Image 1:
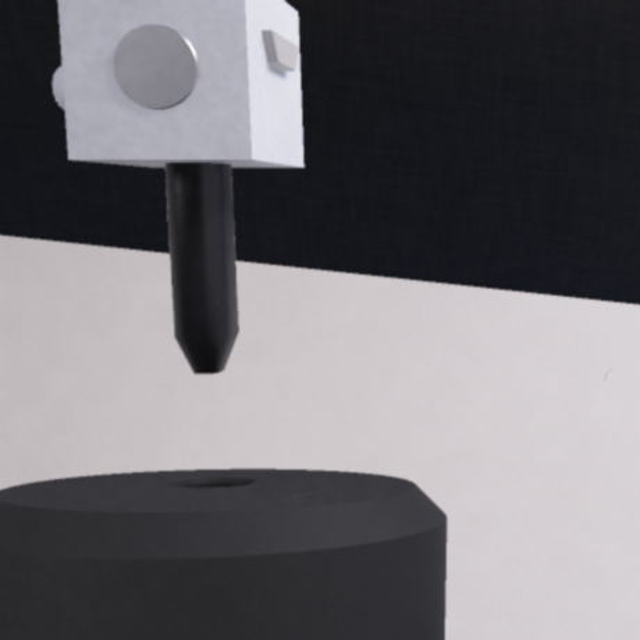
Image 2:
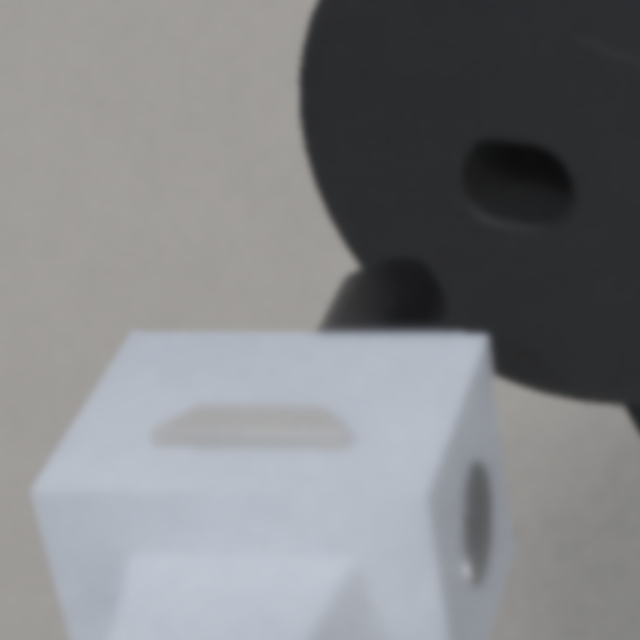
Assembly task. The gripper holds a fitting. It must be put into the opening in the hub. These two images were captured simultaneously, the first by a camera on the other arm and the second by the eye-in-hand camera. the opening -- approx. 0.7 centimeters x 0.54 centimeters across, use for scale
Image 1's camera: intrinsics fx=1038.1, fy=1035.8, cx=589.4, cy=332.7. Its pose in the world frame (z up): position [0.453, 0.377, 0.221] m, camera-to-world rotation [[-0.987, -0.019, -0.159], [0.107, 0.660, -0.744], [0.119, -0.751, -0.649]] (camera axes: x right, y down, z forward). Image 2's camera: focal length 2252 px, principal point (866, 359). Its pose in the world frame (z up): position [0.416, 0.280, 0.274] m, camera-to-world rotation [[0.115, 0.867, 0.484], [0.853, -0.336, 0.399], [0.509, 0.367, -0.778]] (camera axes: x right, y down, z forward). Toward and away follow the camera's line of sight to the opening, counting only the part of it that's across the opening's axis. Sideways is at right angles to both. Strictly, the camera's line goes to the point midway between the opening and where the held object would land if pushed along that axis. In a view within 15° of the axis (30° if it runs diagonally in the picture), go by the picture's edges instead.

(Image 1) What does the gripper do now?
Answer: Swing the fitting's tail end 4 degrees to the right and 9 degrees away from the viewer, pivoting on its tip. Roll it 4 degrees clockwise, as seen from its tail end. Move the fitting 0.6 mm to the right and 3.9 mm toward the viewer. Then push it straight in.
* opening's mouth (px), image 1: (214, 482)
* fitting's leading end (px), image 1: (209, 371)
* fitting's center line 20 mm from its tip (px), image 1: (197, 130)
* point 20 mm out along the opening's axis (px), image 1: (221, 236)
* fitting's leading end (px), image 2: (405, 274)
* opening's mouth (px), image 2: (514, 185)
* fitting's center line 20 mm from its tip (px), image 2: (315, 474)
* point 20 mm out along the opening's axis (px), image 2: (382, 350)
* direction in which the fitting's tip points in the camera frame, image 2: [0.05, -0.53, 0.85]
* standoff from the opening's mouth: 9.0 mm
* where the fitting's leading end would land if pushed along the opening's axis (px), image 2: (462, 206)
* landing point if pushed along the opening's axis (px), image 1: (206, 478)
